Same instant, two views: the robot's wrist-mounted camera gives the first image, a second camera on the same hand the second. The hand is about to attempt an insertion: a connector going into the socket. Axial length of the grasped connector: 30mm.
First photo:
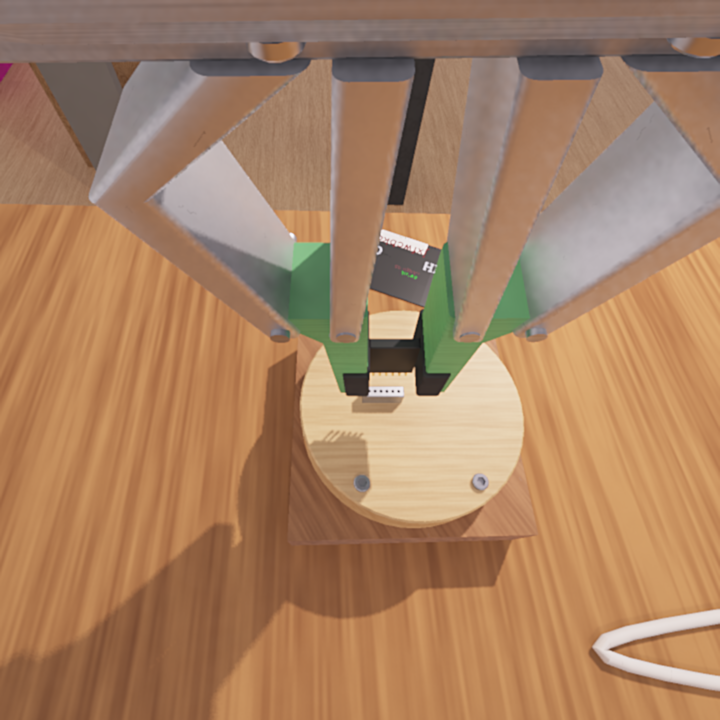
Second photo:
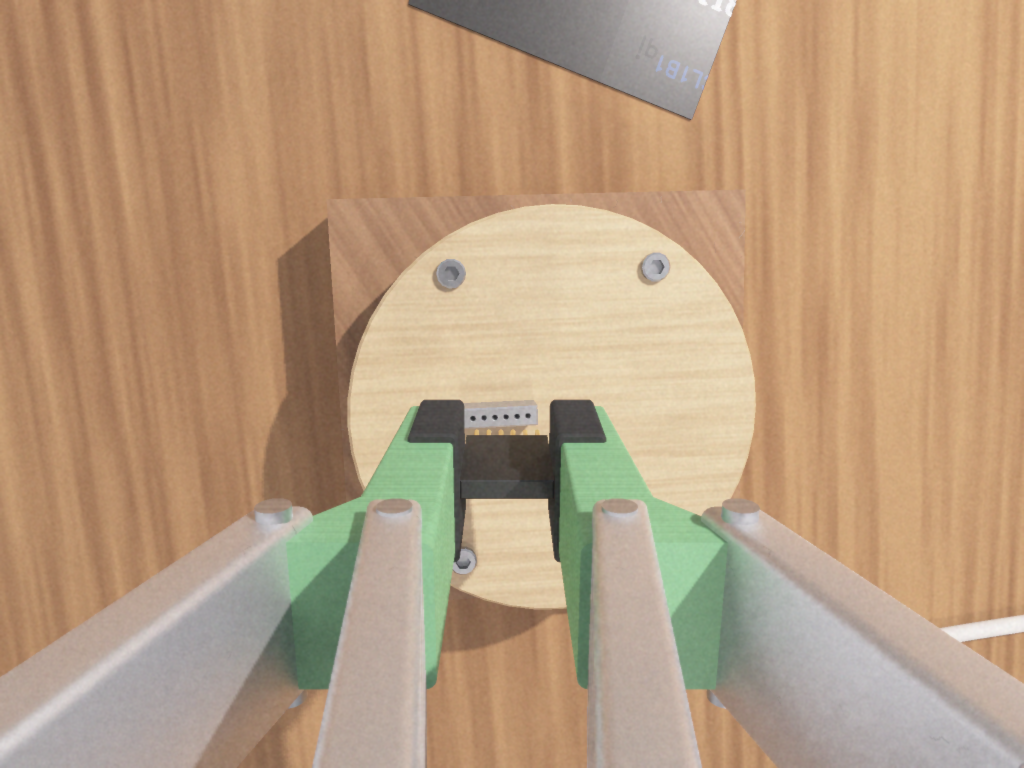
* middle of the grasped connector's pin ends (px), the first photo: [389, 374]
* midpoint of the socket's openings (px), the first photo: [383, 391]
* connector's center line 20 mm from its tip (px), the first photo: [392, 355]
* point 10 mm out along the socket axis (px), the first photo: [387, 381]
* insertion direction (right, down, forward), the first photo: [-0.08, 0.47, 0.88]
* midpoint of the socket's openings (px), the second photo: [500, 417]
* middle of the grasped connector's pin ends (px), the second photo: [506, 431]
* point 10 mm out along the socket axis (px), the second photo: [504, 426]
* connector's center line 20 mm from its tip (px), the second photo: [506, 467]
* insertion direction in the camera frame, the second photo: [-0.09, -0.16, 0.98]
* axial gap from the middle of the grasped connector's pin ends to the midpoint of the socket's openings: 15.7 mm
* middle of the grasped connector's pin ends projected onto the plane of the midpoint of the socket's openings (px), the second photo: [500, 417]
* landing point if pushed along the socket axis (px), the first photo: [383, 391]
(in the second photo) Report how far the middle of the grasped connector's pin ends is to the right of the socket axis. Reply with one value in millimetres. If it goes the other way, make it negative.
0.0
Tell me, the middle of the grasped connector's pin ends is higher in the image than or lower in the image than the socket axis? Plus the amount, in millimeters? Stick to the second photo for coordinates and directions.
0.1 mm higher
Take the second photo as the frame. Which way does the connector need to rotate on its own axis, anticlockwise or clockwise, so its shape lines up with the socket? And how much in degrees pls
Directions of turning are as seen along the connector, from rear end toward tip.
1 degree anticlockwise
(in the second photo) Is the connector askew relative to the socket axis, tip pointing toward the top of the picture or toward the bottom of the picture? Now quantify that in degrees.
7 degrees up
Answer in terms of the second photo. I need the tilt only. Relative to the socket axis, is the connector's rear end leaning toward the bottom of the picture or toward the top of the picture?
down
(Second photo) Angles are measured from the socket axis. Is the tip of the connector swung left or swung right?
It's swung right.
